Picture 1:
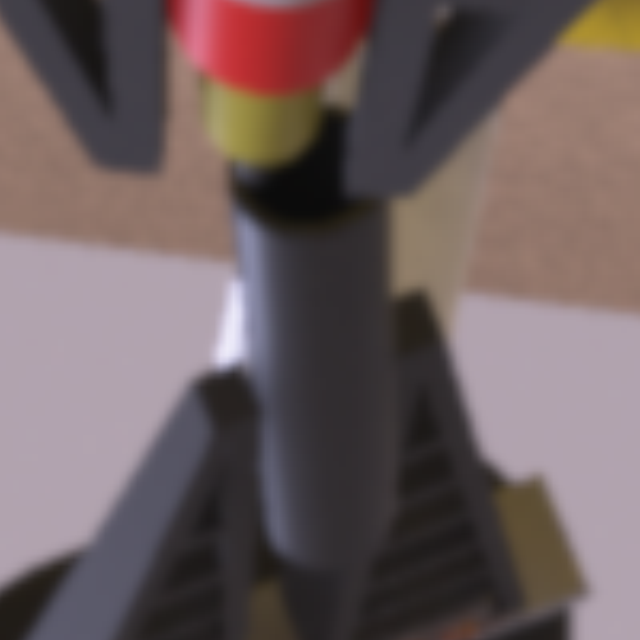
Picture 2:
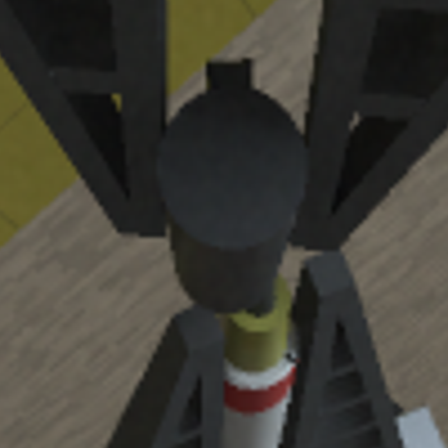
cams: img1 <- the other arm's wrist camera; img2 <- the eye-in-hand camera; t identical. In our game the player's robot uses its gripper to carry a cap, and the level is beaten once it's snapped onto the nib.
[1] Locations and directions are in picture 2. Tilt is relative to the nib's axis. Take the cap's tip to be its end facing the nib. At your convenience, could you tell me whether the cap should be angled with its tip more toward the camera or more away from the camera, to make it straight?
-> Toward

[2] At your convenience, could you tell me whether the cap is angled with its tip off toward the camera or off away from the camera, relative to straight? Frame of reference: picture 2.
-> Away

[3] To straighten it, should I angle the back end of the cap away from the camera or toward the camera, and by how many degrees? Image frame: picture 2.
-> Away from the camera, 16 degrees

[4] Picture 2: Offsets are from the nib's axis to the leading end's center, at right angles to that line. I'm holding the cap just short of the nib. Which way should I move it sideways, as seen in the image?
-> Right.

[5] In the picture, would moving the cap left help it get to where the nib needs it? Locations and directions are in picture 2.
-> No
